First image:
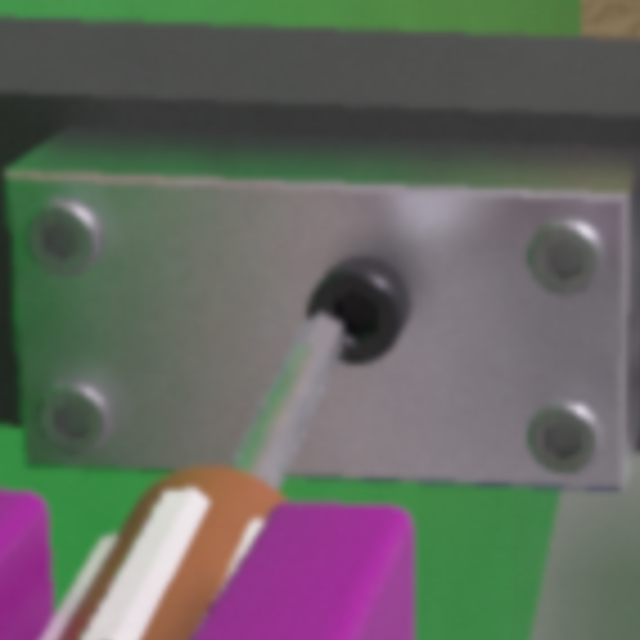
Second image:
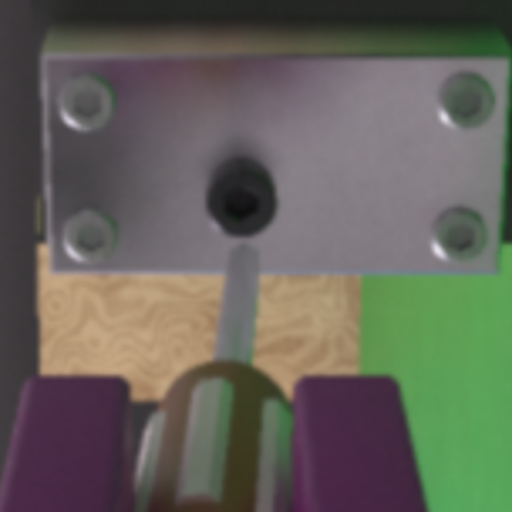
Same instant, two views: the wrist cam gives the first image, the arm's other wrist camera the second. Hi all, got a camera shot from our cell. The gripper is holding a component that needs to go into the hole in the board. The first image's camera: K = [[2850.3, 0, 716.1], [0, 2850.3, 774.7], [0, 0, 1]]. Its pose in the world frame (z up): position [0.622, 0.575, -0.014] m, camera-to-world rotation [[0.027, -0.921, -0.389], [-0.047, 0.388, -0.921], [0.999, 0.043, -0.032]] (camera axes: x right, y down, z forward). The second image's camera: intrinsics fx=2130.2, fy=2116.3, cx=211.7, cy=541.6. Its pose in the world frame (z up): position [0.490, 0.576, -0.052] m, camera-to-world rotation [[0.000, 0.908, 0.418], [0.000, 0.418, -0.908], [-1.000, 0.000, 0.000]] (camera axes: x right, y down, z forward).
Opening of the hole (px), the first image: [353, 318]
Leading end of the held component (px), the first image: [322, 335]
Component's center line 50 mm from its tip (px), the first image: [228, 531]
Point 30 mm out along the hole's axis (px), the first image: [291, 409]
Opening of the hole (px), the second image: [241, 204]
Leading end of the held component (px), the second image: [244, 258]
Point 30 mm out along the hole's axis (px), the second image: [245, 280]
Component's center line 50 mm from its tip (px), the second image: [227, 406]
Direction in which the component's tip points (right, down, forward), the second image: [0.05, -0.40, 0.92]
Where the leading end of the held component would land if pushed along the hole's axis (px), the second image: [242, 222]
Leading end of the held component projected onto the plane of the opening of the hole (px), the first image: [351, 294]
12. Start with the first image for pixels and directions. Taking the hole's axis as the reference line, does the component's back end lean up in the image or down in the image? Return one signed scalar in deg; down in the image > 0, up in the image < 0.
1
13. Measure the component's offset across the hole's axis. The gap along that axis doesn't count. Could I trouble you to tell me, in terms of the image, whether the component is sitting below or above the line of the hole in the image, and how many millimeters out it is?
Above, 2.2 mm
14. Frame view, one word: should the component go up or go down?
down
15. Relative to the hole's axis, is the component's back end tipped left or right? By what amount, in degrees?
Right, 3°
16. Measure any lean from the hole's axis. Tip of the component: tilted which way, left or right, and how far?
3° to the left
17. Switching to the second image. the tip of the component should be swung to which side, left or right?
left
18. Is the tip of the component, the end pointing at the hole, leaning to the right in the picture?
Yes
